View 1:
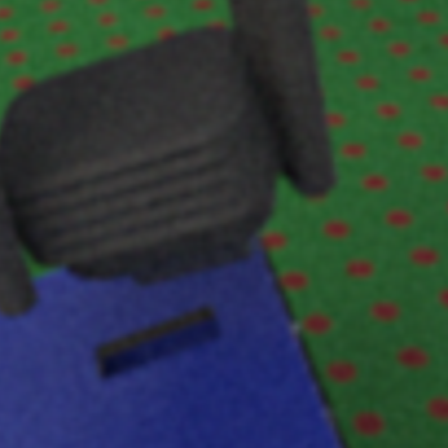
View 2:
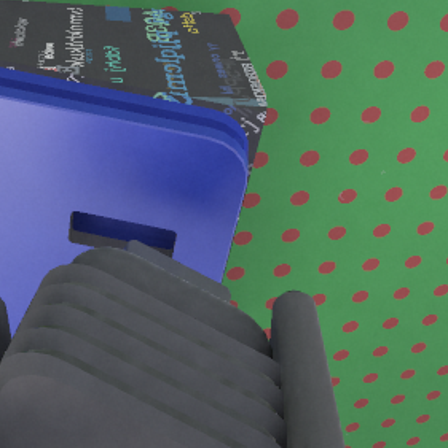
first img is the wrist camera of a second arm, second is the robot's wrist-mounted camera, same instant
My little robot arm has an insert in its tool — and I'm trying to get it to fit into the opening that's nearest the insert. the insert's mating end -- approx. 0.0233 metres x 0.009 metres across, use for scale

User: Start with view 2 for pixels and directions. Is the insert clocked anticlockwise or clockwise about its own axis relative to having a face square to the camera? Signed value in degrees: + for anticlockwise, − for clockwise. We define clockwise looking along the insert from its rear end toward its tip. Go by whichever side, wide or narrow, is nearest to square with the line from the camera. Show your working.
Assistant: Across its tip, its midline runs from (124, 251) to (221, 301)
Square to the camera, that would run from (121, 259) to (225, 293)
So it's rolled about 13° clockwise
Answer: -13
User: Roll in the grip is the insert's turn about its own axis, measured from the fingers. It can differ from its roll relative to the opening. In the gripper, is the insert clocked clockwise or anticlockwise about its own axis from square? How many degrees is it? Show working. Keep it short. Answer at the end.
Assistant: Across its tip, its midline runs from (124, 251) to (221, 301)
Square in the fingers, that would run from (120, 267) to (226, 285)
So it's rolled about 25° clockwise
Answer: 25 degrees clockwise
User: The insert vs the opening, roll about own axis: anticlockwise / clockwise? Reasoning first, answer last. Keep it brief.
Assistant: Across its tip, its midline runs from (124, 251) to (221, 301)
Matched to the opening, that would run from (121, 260) to (225, 291)
So it's rolled about 15° clockwise
Answer: Clockwise
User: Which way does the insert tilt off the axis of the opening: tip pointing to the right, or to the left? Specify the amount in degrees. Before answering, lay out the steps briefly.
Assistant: Tip at (172, 276)
30 mm back along its center line: (131, 428)
If it were straight, that would be at (150, 433)
The difference has a component of 19.4 px to the left
At about 6.26 px/mm, that's 19.4 / 6.26 = 3.1 mm
Its rear end leans asin(3.1 / 30) = 6° that way, so its tip points to the right
Answer: 6 degrees right
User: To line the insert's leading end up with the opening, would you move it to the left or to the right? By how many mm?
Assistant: 12.4 mm left
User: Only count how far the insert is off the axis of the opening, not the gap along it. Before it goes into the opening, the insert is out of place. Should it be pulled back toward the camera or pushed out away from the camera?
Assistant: Pushed out
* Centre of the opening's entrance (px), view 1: (156, 341)
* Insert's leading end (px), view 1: (195, 257)
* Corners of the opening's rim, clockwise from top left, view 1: (92, 346), (211, 303), (222, 337), (99, 381)
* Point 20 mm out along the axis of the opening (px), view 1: (121, 264)
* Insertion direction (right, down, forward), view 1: [0.34, 0.75, 0.57]
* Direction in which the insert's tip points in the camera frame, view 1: [0.43, 0.71, 0.56]
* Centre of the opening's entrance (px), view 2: (121, 236)
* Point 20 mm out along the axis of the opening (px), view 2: (101, 316)
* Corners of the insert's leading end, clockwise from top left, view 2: (132, 238), (230, 288), (212, 313), (117, 264)
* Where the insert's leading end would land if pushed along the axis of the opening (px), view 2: (179, 231)
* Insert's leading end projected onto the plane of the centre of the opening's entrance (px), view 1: (213, 302)
